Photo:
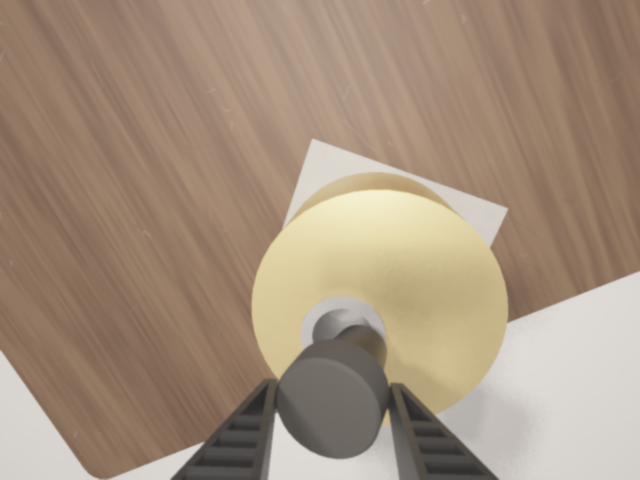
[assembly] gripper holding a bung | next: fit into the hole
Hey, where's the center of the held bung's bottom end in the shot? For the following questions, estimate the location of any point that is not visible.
(361, 349)
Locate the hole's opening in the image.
(342, 337)
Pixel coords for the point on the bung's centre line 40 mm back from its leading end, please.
(327, 406)
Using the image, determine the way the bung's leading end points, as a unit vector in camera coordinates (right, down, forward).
[0.34, -0.21, 0.92]
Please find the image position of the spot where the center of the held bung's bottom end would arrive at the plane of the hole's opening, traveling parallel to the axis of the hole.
(361, 341)
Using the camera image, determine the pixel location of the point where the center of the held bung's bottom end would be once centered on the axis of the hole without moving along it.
(341, 344)
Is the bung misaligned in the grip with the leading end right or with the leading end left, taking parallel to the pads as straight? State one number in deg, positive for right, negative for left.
20
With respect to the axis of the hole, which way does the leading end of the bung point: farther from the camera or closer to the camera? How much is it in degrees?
farther, 1 deg
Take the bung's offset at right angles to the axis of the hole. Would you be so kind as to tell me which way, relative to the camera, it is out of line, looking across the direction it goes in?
Away from the camera
